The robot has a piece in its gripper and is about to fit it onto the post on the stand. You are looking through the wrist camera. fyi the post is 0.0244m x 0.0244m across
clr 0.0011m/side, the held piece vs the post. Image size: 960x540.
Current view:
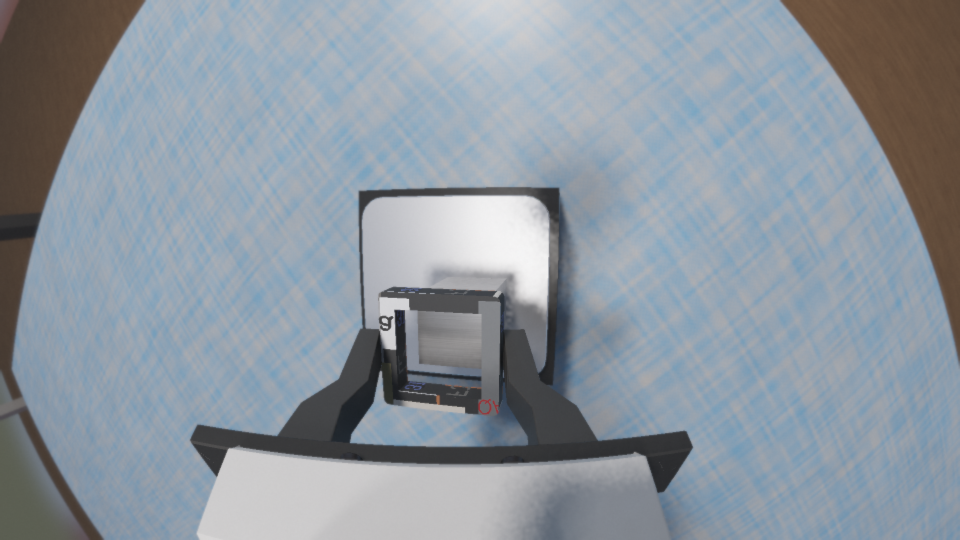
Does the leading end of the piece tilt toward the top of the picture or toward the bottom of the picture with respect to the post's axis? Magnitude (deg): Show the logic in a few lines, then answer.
Leading end at (445,346)
10 mm back along its center line: (436,356)
If it were straight, that would be at (436,356)
The difference has a component of 0.2 px toward the bottom of the picture
At about 3.19 px/mm, that's 0.2 / 3.19 = 0.1 mm
Its tail end leans asin(0.1 / 10) = 1° that way, so its leading end points toward the top of the picture
=> Up, 1 deg
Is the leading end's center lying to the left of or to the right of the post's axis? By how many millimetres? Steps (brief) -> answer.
Leading end at (445,346), post at (453,332)
Gap along the axis ≈ 6.3 mm
Pushed straight on, it lands at (450,340)
Its miss has a component of 2.6 px to the left
Scale that way ≈ 2.94 px/mm
Offset = 2.6 / 2.94 = 0.9 mm
=> Left, 0.9 mm
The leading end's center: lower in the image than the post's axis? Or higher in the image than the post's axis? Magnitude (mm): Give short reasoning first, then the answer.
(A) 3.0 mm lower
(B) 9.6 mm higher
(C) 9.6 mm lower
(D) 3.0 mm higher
Leading end at (445,346), post at (453,332)
Gap along the axis ≈ 6.3 mm
Pushed straight on, it lands at (450,340)
Its miss has a component of 8.6 px toward the bottom of the picture
Scale that way ≈ 2.9 px/mm
Offset = 8.6 / 2.9 = 3.0 mm
=> A
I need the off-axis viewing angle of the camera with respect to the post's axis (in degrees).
21 deg
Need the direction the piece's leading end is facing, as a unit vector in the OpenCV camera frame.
[0.19, -0.13, 0.97]
